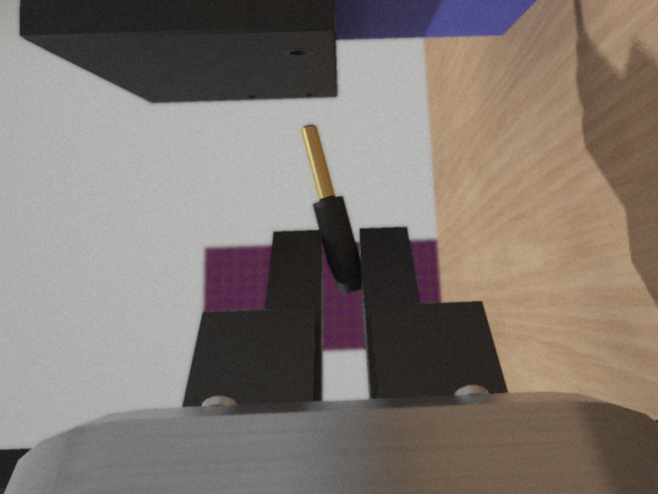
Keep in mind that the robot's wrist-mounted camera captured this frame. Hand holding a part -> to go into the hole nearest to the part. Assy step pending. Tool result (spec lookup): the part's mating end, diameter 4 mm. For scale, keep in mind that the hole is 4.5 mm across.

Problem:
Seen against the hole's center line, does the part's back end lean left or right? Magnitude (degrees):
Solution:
12.6° right
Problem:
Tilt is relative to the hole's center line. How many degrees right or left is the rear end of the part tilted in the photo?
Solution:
12.6° right.
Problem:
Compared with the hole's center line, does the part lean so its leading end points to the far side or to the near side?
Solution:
far side
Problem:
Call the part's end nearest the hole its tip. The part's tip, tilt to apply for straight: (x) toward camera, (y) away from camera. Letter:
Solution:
x
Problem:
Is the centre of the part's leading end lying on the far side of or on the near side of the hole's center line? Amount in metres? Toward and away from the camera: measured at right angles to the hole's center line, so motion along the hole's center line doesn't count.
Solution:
0.004 m to the near side
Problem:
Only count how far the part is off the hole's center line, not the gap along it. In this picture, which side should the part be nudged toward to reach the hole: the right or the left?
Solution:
It should be nudged toward the left.
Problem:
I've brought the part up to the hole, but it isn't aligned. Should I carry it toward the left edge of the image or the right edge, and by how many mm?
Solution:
The left edge, 2 mm
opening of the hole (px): [298, 52]
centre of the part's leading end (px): [308, 126]
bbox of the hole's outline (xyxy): [289, 50, 307, 55]
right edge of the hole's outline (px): [307, 52]
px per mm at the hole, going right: 4.1
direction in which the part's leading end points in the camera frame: [-0.26, -0.95, 0.19]
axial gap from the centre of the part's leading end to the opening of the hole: 0.019 m
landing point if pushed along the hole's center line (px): [305, 48]
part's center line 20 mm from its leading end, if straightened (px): [310, 212]
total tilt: 15.0°
